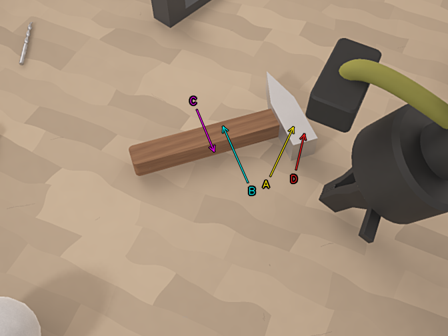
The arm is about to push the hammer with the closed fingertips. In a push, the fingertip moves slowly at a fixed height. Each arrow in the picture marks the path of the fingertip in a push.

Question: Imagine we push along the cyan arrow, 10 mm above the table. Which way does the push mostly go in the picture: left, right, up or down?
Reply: up

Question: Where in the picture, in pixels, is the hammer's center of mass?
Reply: (280, 121)

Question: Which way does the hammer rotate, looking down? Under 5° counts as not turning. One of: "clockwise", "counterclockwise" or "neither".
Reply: clockwise
